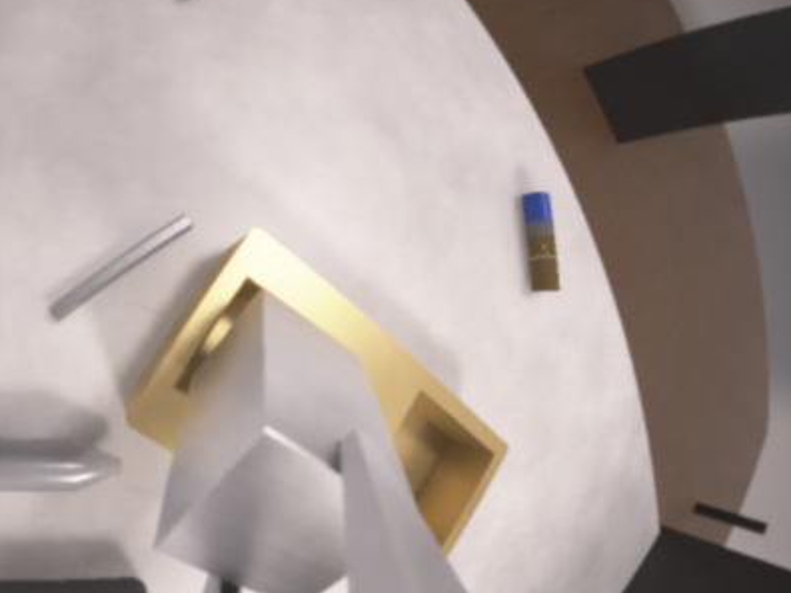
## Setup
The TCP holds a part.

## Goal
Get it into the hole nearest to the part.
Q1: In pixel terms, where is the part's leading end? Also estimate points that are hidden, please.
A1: [275, 365]

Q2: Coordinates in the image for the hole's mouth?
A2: [262, 366]

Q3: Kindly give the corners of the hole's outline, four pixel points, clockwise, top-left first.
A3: [247, 279], [339, 350], [277, 449], [177, 386]

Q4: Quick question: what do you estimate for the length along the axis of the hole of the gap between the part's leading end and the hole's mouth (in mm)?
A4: 11.6 mm

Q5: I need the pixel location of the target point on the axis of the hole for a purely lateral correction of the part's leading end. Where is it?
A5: [272, 369]

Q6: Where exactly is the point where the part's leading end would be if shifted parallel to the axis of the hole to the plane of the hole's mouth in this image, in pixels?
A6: [265, 363]

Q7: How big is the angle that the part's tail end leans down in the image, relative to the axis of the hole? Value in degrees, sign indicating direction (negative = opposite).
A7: +27.2

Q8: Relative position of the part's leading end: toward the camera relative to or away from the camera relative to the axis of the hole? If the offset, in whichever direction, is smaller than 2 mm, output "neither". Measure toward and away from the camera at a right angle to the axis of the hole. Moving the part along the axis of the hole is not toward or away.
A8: neither

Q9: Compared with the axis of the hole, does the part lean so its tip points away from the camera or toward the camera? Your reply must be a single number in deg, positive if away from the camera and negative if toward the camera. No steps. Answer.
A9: +11.9

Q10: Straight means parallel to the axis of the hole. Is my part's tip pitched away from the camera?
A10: Yes.
